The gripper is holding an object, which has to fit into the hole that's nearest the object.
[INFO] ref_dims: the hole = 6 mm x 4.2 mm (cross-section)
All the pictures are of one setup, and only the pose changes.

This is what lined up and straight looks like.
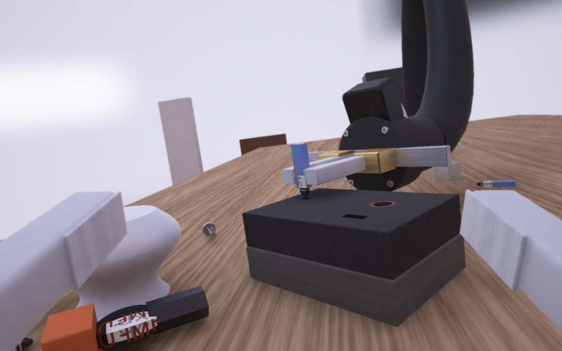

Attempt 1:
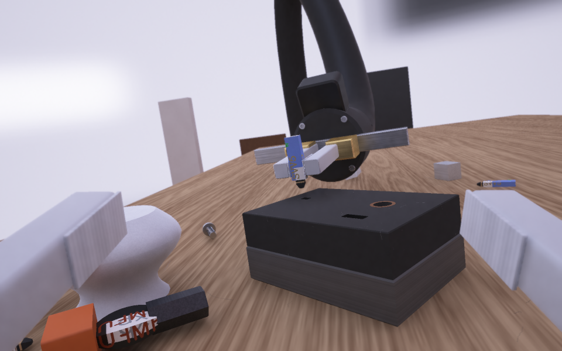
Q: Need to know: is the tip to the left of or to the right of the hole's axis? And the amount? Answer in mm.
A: Left, 2 mm
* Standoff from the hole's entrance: 7 mm

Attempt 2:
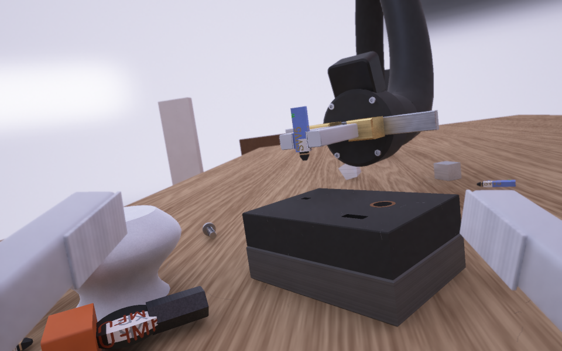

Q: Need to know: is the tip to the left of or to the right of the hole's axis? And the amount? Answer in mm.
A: Right, 3 mm
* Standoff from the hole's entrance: 24 mm

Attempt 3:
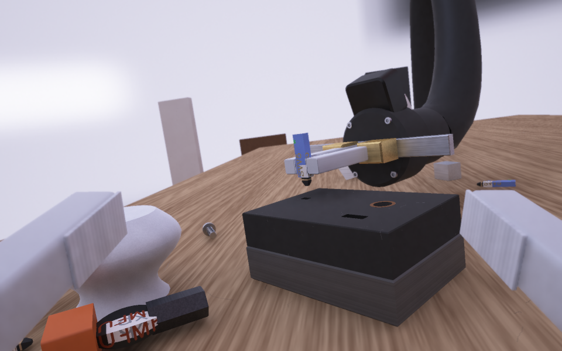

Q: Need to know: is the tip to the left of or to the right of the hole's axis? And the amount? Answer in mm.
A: Right, 2 mm
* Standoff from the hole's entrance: 7 mm

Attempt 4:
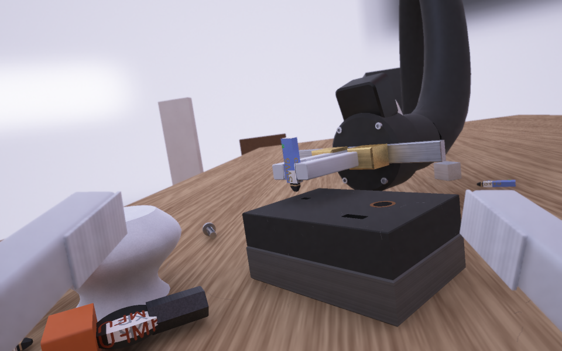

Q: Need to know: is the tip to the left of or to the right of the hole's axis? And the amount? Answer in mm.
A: Left, 5 mm
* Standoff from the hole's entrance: 6 mm

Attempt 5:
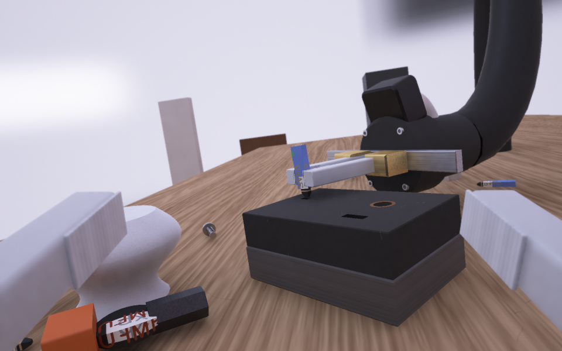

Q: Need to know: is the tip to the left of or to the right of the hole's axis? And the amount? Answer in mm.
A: Right, 1 mm
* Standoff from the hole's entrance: 0 mm

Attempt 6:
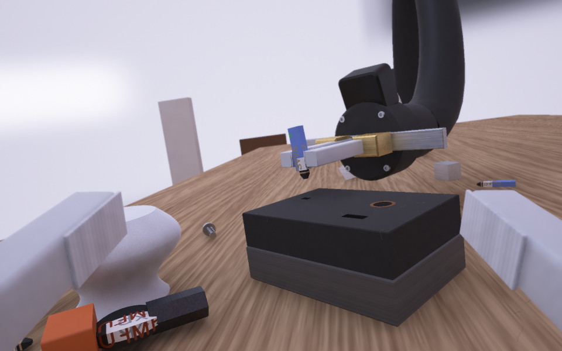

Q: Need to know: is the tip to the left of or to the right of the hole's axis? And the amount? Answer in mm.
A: Right, 2 mm
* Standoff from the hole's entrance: 12 mm

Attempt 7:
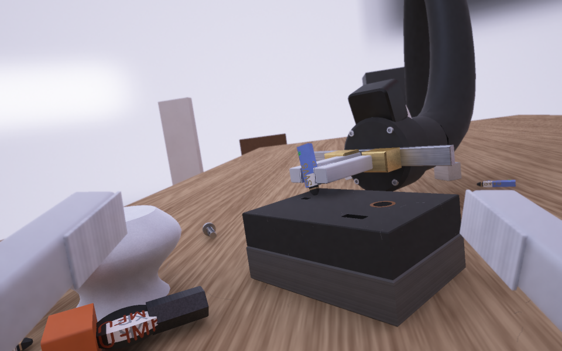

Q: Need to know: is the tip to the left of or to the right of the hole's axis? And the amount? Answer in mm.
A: Right, 6 mm
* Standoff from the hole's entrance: 1 mm
